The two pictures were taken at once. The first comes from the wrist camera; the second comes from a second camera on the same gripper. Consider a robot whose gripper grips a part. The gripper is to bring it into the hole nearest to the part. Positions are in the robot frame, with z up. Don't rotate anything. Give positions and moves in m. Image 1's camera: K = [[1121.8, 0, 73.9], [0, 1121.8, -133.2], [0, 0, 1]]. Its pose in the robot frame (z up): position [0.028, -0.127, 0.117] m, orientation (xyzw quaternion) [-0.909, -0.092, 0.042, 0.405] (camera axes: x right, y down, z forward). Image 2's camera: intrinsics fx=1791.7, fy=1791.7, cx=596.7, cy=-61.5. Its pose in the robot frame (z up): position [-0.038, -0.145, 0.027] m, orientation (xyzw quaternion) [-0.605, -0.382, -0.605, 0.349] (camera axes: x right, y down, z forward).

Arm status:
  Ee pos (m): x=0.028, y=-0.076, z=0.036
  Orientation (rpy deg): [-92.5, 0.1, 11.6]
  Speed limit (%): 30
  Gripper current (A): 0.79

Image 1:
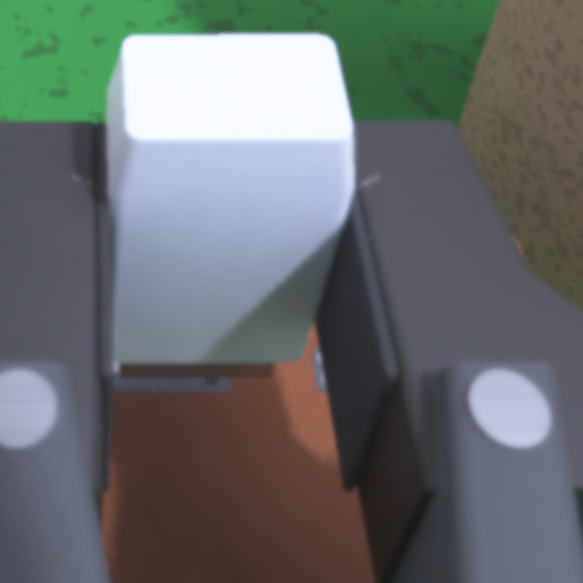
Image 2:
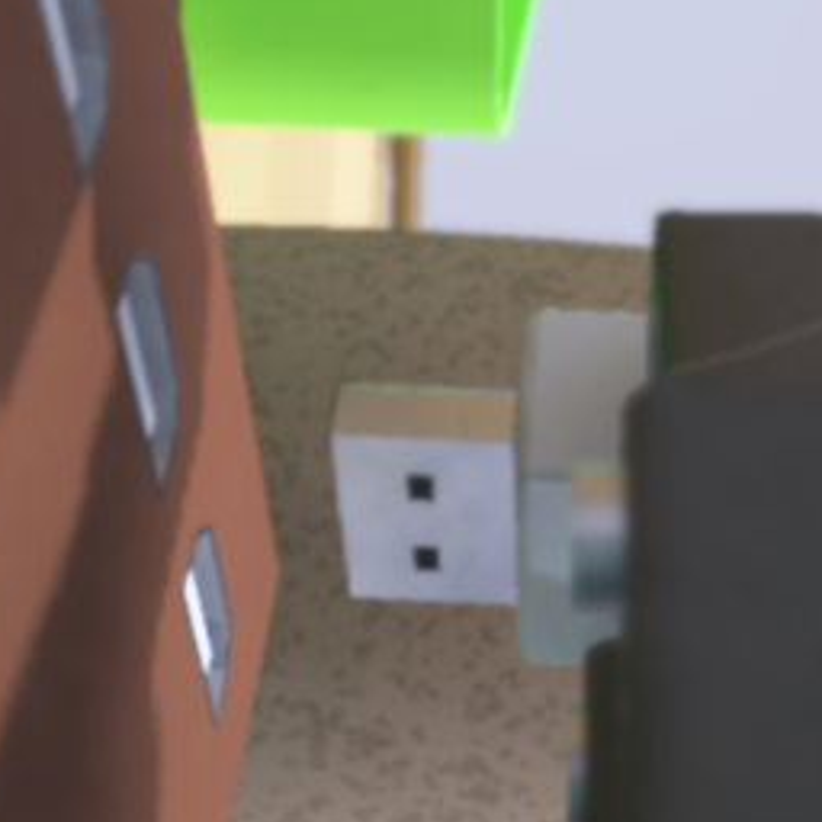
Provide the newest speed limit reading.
30%

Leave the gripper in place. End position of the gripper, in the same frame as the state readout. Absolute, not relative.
x=0.028, y=-0.076, z=0.036
